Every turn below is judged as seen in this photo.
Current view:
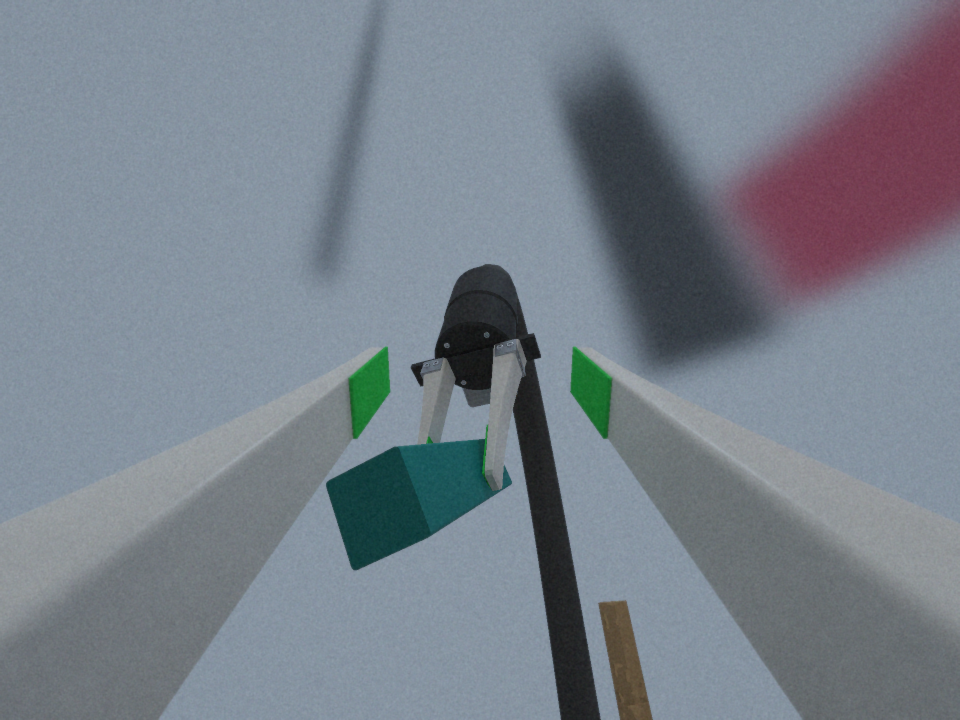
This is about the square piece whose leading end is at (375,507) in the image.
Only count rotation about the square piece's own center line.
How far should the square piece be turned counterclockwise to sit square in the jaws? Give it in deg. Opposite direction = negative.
-14
